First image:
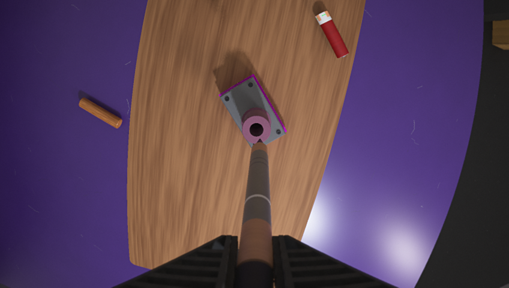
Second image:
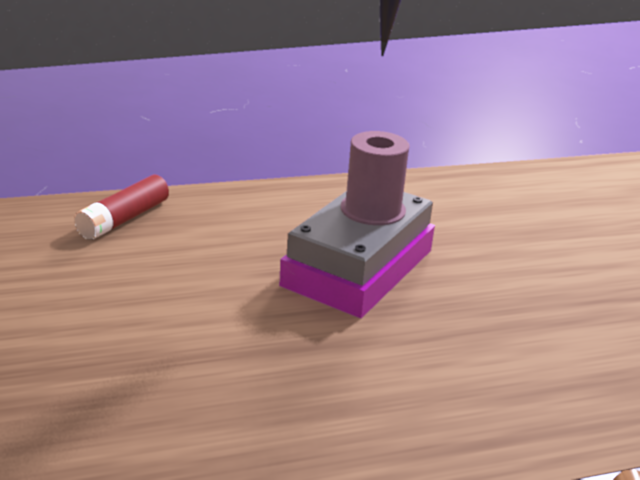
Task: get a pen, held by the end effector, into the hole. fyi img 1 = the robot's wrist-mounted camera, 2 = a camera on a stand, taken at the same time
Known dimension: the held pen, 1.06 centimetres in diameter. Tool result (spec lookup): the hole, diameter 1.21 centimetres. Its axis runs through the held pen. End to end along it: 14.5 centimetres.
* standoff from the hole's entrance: 0.0373 m
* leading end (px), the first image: (260, 139)
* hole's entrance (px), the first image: (256, 129)
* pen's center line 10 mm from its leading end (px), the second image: (385, 31)
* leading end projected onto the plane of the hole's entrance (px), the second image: (373, 140)
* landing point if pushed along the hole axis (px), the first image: (259, 127)
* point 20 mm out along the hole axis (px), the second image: (384, 98)
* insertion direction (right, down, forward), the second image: [-0.06, 0.86, 0.50]
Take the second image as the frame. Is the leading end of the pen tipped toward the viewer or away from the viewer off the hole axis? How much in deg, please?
1° away
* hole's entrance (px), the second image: (380, 142)
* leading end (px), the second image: (382, 56)
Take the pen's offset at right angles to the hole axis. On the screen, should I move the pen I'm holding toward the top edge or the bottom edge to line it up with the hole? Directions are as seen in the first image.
bottom
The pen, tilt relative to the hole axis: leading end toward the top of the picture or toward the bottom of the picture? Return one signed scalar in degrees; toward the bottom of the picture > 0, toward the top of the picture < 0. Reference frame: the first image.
-1
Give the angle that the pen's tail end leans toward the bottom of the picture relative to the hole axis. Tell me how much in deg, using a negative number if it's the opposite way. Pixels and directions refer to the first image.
1
